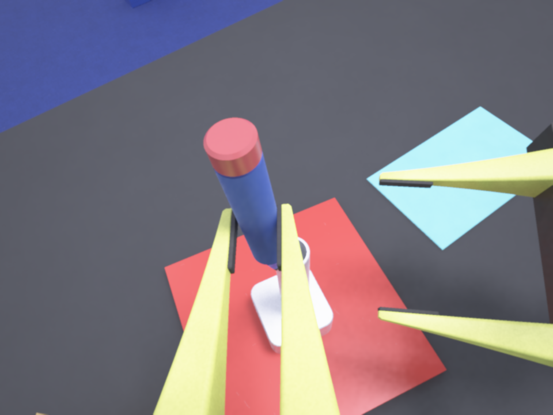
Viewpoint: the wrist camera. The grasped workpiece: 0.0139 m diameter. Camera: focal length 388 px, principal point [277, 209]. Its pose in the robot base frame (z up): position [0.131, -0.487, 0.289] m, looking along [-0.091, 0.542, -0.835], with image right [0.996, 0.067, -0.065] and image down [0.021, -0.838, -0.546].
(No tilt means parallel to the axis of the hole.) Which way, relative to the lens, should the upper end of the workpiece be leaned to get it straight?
Away from the lens
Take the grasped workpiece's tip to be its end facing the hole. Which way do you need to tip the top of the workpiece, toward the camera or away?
away
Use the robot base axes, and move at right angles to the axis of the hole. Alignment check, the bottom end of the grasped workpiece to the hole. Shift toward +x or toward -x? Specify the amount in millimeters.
5.9 mm +x
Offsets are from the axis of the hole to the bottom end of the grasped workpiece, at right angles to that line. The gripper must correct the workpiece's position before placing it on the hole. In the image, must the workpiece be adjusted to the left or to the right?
To the right
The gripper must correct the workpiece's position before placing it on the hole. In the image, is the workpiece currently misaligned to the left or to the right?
To the left
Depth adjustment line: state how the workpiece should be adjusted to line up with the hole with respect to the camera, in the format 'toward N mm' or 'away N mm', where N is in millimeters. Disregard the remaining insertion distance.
away 10.7 mm
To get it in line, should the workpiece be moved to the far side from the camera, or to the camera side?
To the far side from the camera, 10.7 mm.
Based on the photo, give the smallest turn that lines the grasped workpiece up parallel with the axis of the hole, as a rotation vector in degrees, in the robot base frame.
[-2, 4, 0]
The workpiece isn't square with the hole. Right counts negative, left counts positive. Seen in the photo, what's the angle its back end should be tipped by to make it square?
-4°
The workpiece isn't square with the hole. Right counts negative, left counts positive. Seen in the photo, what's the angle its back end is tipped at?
4°
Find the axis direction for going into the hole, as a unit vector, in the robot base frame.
[0.00, 0.00, -1.00]
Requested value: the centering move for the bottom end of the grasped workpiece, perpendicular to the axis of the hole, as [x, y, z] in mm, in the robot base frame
[5.9, 11.8, 0.0]
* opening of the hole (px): [291, 251]
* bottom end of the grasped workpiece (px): [276, 269]
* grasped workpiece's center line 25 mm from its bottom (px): [267, 244]
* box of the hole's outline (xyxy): [276, 238, 306, 265]
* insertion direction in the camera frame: [0.06, 0.55, 0.84]
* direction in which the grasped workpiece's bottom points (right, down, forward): [0.13, 0.51, 0.85]
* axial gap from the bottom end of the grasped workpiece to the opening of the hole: 5.9 mm
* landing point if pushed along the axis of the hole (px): [277, 274]
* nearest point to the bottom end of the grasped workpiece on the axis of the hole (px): [291, 245]
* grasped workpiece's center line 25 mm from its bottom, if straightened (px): [271, 242]
